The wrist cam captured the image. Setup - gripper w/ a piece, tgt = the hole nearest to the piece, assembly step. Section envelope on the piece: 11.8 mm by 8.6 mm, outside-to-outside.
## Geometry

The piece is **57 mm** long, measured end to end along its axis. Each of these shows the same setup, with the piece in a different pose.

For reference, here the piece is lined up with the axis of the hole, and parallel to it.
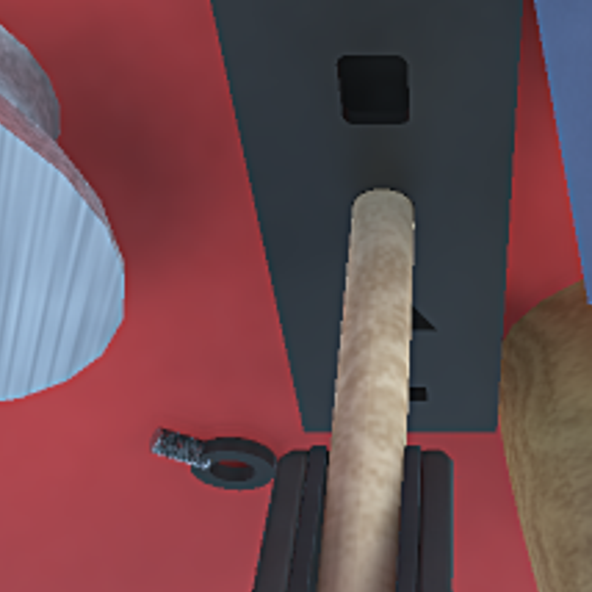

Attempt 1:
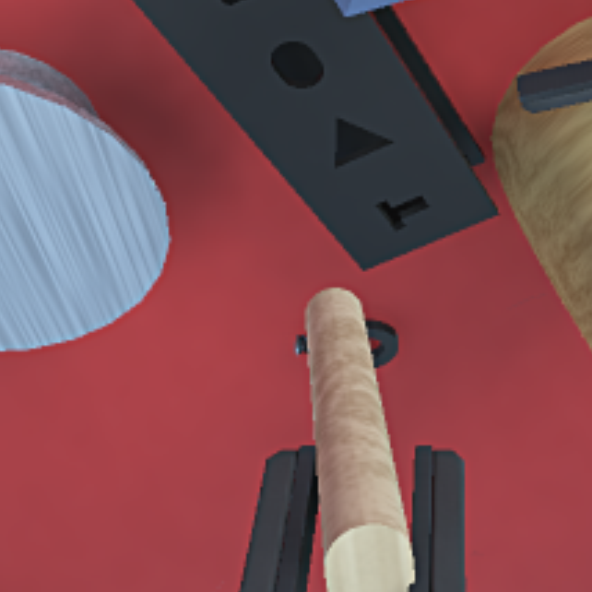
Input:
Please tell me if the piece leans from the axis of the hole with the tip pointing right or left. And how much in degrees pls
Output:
left, 1°
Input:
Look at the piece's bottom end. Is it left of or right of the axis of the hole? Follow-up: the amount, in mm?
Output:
right, 4.0 mm
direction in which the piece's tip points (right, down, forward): [-0.18, -0.26, 0.95]

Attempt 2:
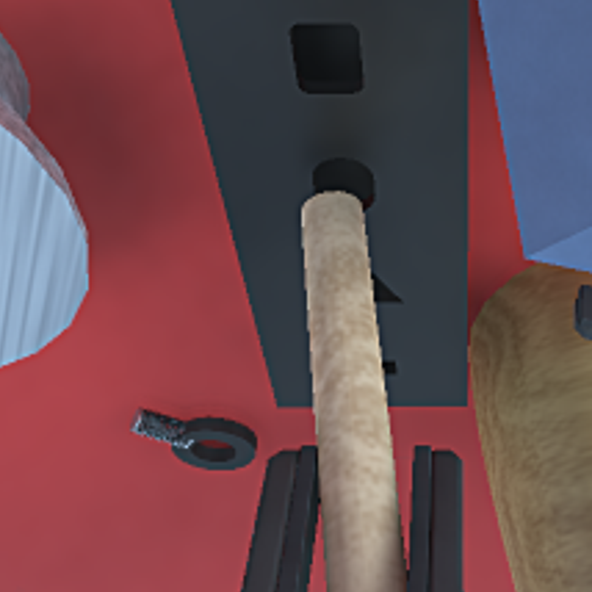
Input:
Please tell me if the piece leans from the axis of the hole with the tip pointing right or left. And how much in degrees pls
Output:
left, 9°
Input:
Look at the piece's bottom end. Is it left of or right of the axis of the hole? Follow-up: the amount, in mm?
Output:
left, 1.1 mm
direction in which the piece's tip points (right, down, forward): [-0.16, -0.70, 0.69]

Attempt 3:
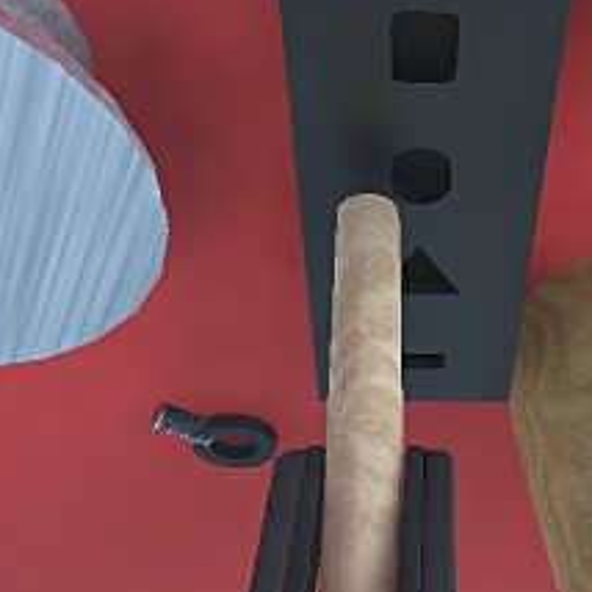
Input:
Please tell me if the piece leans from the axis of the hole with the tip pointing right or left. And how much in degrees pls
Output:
left, 1°
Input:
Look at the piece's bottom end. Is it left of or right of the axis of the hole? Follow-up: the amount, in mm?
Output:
left, 7.3 mm
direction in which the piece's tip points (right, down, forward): [-0.05, -0.69, 0.72]

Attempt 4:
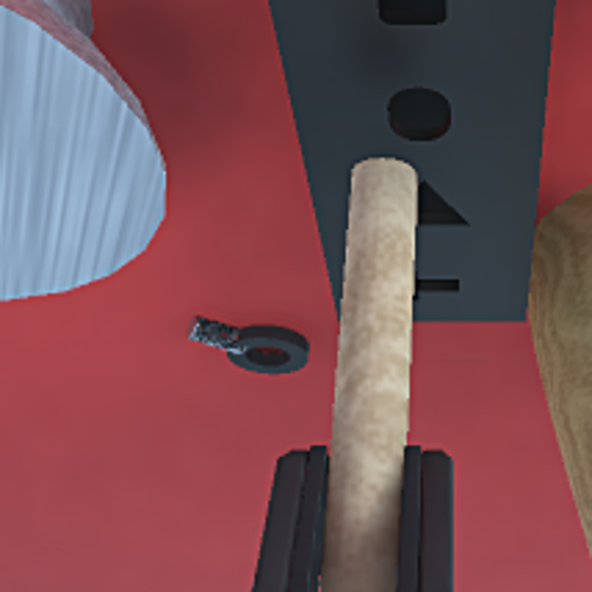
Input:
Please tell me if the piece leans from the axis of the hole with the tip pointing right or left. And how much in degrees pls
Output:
0°
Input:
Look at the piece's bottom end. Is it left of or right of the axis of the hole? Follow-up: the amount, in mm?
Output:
left, 4.3 mm
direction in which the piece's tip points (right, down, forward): [0.02, -0.86, 0.52]

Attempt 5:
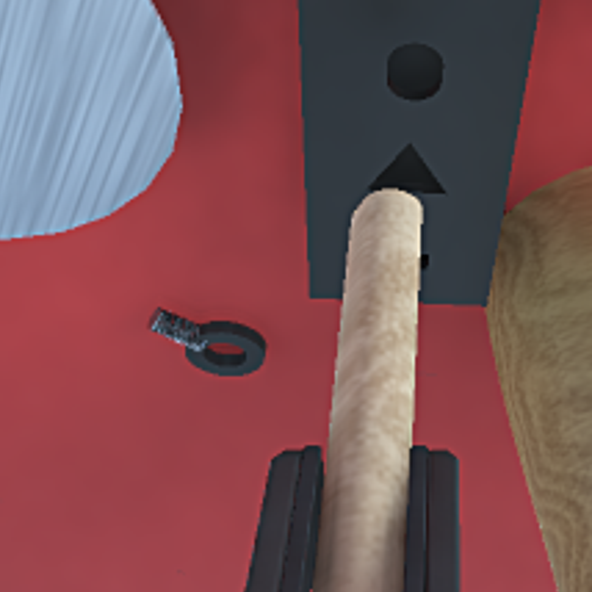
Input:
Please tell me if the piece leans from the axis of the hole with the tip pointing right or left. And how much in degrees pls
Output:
0°
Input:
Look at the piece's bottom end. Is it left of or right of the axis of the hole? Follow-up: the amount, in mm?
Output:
left, 3.1 mm
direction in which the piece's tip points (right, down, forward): [0.01, -0.71, 0.70]
